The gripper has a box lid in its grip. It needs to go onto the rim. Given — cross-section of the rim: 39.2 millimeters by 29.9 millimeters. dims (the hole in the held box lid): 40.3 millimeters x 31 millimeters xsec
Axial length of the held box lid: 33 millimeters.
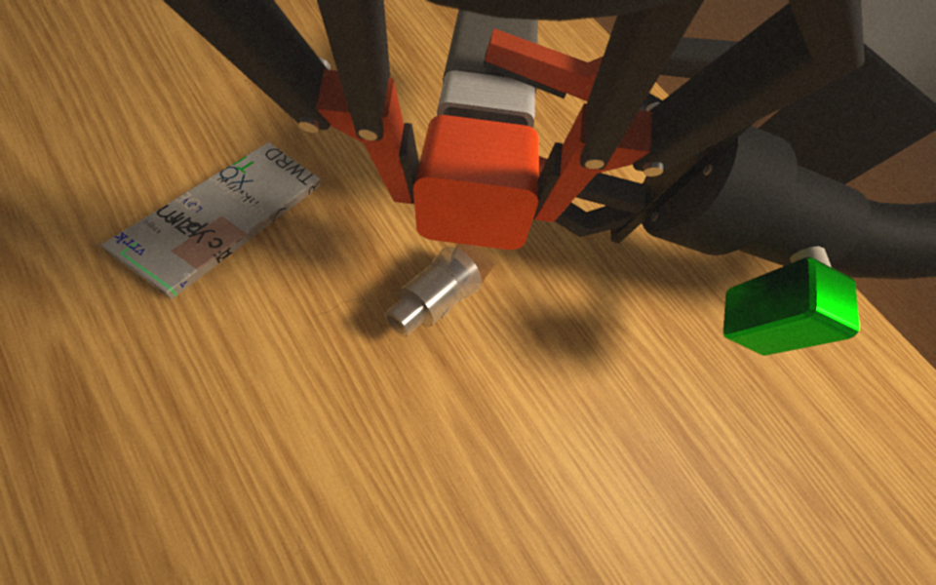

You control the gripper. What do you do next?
It's lined up and straight, so push it straight on.
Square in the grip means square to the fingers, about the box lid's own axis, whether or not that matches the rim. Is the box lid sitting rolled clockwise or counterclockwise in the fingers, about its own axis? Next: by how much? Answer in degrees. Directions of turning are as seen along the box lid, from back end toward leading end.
0°
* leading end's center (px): x=480, y=156
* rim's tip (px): x=482, y=139
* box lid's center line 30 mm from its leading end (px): x=473, y=211
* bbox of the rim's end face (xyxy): [436, 100, 536, 172]
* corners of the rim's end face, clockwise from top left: x=436, y=100, x=536, y=113, x=521, y=172, x=436, y=161
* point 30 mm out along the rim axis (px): x=476, y=190
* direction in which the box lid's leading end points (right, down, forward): [0.10, -0.86, 0.50]
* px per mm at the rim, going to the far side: 2.0
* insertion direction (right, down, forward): [0.10, -0.86, 0.50]
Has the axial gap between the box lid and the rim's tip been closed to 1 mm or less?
no
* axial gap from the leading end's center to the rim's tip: 10.4 mm
